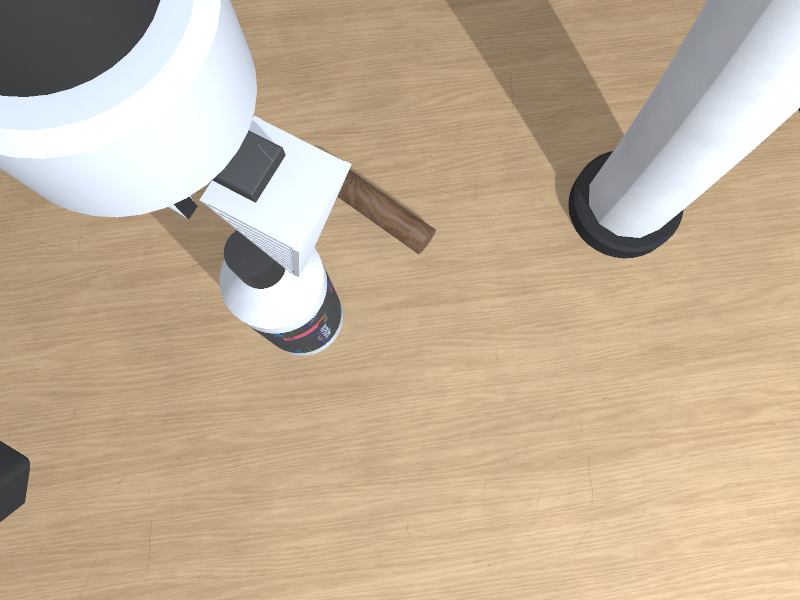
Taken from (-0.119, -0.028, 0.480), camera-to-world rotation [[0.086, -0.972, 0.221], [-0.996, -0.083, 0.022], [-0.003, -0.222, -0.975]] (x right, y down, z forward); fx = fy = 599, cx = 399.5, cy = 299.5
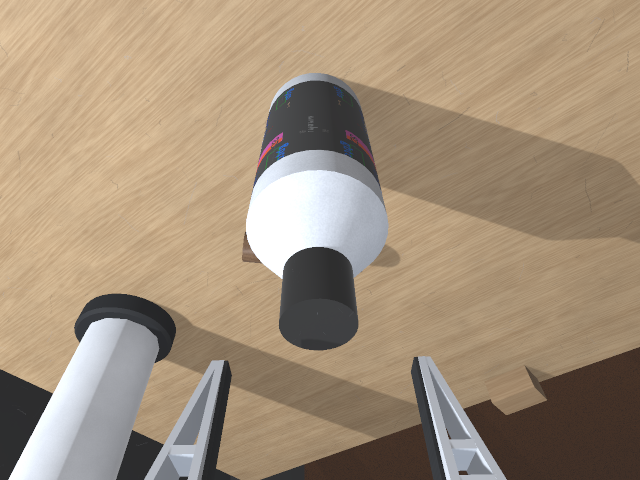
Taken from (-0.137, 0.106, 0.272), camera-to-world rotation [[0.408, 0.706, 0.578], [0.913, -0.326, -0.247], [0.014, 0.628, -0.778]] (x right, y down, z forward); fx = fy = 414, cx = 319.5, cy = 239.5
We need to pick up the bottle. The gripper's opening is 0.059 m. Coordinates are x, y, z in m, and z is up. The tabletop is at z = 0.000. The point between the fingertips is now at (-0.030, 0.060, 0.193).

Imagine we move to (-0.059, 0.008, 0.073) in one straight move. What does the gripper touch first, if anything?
The bottle

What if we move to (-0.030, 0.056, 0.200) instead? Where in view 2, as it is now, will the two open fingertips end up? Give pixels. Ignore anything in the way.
(216, 391) and (405, 387)

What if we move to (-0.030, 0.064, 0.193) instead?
(241, 364) and (424, 360)
